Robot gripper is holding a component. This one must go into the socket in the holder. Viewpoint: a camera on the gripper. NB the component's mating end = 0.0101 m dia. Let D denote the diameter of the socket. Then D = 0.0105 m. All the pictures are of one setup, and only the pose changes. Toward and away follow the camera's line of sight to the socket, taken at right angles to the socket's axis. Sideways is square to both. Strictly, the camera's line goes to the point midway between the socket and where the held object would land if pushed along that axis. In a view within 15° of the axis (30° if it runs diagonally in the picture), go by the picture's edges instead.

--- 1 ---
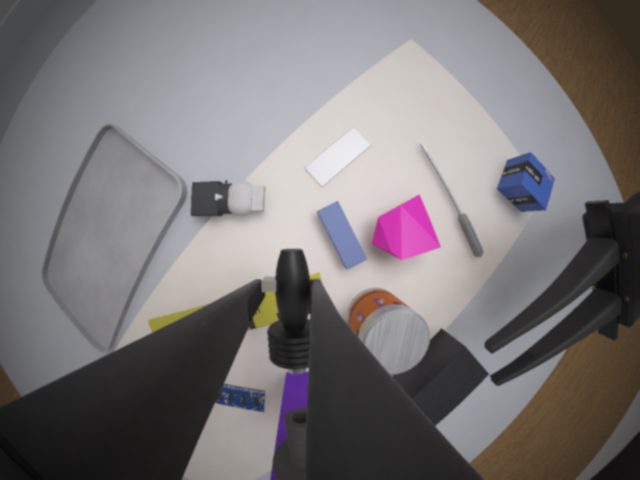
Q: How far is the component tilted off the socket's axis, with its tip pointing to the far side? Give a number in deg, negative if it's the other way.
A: 4
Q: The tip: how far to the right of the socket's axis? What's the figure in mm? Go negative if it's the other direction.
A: 0.3
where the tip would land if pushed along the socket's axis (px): (300, 412)
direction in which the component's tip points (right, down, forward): [0.01, 0.99, 0.14]

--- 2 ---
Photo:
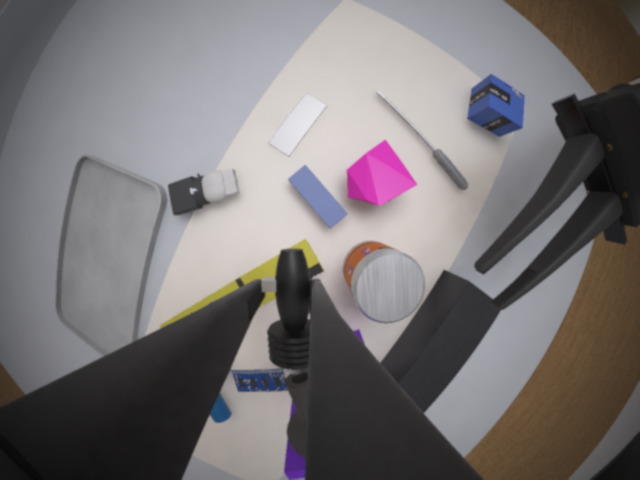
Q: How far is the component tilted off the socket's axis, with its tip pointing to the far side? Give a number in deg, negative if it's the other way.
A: 5
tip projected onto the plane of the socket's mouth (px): (301, 381)
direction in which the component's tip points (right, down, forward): [0.01, 0.99, 0.14]

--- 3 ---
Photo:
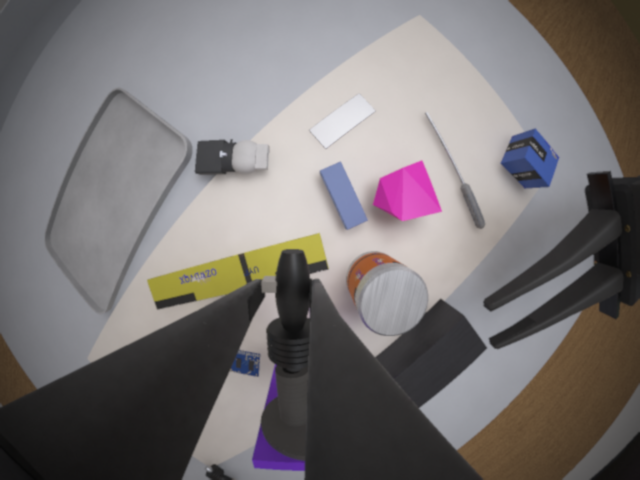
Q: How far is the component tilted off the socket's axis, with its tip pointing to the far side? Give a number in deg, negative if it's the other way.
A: 5
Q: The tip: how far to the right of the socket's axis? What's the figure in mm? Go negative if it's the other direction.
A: 1.2
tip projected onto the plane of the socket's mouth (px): (294, 367)
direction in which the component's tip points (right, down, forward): [-0.03, 0.98, 0.21]

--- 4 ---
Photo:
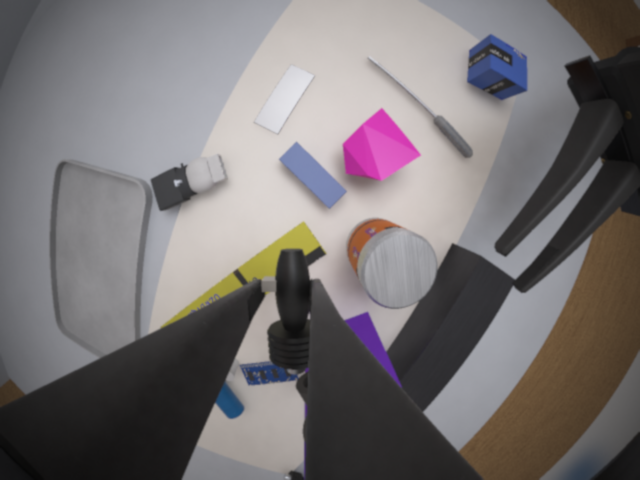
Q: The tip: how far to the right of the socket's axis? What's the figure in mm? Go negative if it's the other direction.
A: -4.3
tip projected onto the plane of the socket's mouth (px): (300, 376)
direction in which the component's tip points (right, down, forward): [0.01, 0.99, 0.14]

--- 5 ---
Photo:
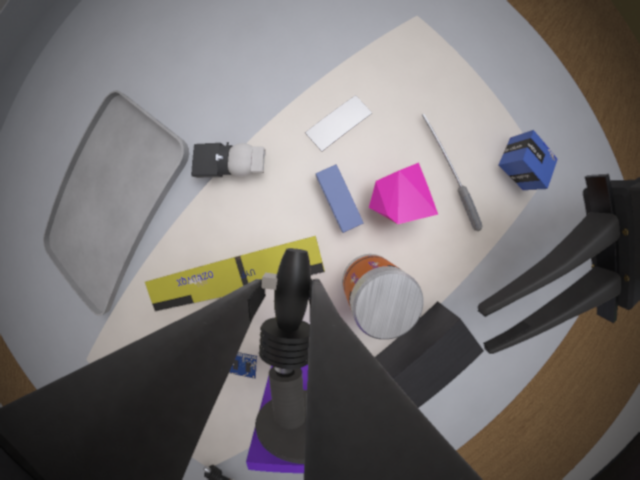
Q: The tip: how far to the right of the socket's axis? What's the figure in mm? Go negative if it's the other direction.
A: -0.6
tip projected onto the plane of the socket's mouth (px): (284, 374)
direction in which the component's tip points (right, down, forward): [-0.14, 0.98, 0.13]

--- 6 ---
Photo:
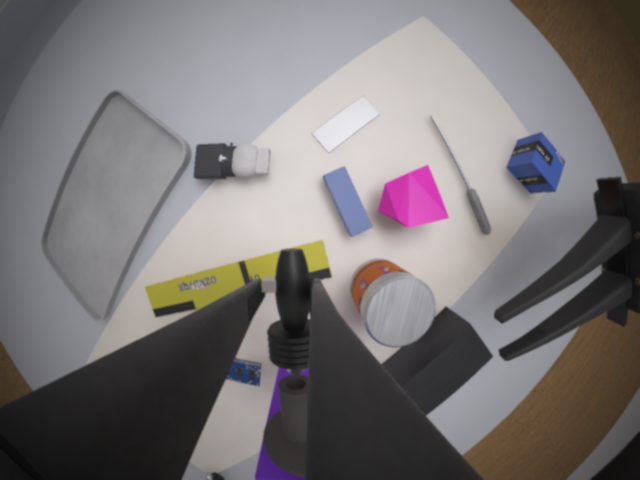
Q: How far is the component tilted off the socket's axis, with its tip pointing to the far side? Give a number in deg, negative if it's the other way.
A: 1
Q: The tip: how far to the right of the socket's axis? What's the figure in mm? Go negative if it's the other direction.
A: 0.8
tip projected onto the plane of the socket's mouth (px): (297, 377)
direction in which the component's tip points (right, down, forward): [0.01, 0.99, 0.14]
